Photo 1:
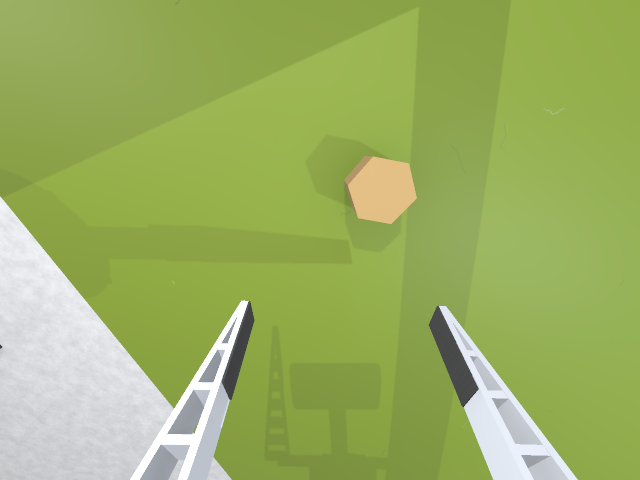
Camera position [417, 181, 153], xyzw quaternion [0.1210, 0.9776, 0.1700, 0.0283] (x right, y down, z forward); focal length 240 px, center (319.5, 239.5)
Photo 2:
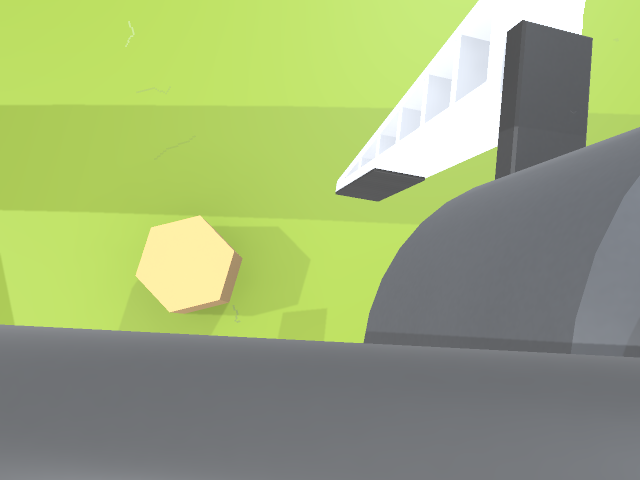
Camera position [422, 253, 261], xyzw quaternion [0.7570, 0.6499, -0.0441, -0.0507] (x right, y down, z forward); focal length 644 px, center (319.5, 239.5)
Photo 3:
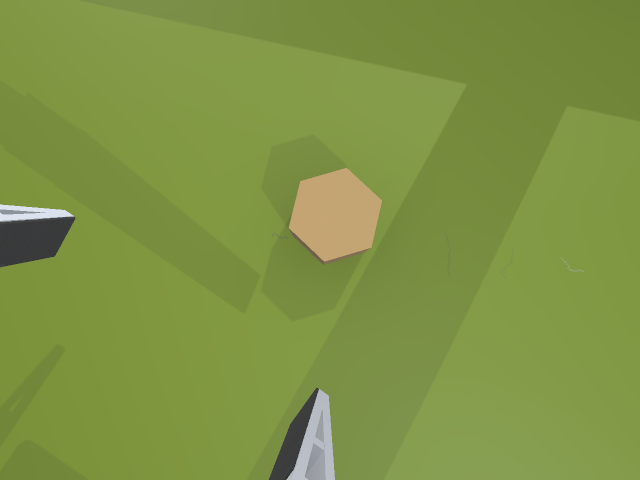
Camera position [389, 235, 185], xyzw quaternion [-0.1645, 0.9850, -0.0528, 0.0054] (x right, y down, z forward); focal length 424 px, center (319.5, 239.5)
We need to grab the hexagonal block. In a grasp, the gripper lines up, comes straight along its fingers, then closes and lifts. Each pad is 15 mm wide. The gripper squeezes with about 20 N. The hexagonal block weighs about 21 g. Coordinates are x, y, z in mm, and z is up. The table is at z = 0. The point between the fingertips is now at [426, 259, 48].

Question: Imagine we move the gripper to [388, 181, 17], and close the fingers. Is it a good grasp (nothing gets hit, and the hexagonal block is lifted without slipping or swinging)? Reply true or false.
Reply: false
